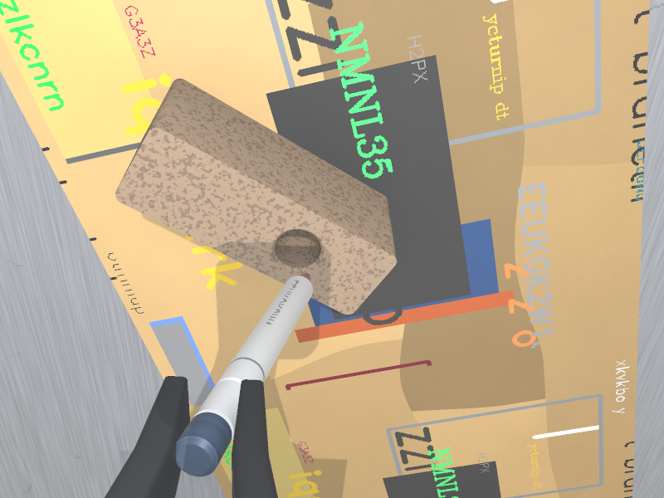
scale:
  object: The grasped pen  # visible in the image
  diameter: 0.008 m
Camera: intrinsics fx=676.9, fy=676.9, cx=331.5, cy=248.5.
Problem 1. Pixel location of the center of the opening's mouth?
[297, 250]
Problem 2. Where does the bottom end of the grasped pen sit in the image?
[309, 272]
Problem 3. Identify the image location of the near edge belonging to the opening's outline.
[298, 231]
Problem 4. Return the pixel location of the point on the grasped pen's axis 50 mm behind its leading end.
[264, 345]
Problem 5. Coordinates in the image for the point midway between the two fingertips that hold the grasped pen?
[215, 404]
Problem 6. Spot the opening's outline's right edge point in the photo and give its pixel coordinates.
[321, 251]
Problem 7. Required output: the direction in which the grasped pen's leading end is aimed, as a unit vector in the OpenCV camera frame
[0.17, -0.30, 0.94]
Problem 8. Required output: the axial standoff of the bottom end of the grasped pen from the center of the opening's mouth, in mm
11.0 mm
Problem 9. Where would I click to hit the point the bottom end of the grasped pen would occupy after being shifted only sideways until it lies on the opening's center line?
[296, 271]
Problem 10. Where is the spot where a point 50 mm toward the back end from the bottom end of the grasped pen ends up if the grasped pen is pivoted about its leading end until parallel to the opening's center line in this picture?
[305, 398]
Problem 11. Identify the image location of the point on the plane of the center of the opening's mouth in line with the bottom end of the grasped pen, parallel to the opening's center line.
[309, 251]
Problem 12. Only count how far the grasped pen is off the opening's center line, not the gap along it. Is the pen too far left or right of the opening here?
right
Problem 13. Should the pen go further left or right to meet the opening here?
left
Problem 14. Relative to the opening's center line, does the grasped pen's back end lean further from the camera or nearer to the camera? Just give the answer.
Nearer
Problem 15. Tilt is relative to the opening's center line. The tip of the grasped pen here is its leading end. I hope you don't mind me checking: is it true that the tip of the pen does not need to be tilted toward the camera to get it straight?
No
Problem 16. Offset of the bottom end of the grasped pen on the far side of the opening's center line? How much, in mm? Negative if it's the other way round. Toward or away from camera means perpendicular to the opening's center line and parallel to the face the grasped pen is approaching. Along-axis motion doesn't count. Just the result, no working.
0.1
